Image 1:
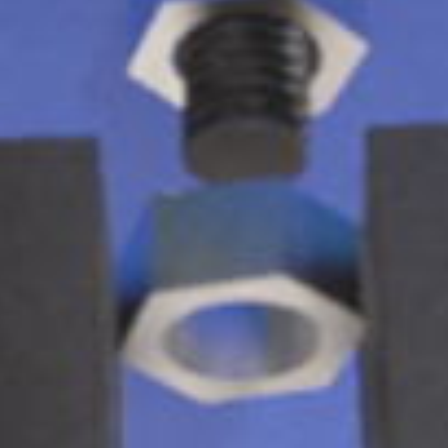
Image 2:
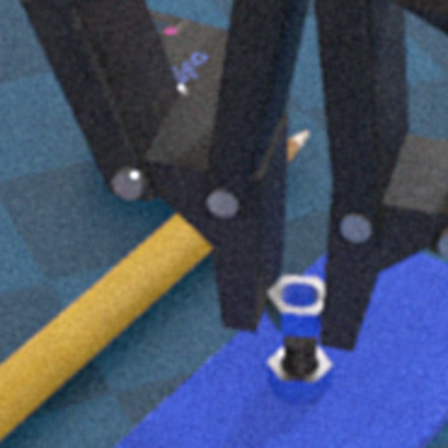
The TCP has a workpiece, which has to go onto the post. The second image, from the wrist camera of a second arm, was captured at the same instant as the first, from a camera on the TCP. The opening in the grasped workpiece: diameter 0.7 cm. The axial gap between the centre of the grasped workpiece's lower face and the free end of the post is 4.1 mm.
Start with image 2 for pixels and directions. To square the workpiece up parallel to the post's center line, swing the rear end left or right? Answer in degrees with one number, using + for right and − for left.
-2
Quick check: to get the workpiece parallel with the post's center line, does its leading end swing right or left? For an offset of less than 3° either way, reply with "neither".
neither
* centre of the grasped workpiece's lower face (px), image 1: (238,239)
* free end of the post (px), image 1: (246,160)
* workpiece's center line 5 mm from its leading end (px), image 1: (242,339)
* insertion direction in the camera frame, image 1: [0.02, -0.85, 0.52]
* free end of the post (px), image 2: (300,338)
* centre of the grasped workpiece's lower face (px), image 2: (298,319)
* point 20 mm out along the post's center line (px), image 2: (301,241)
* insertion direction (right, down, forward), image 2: [-0.03, 0.68, 0.74]
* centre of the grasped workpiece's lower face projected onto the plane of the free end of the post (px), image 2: (298,338)
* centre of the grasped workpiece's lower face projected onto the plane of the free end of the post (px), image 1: (239,160)
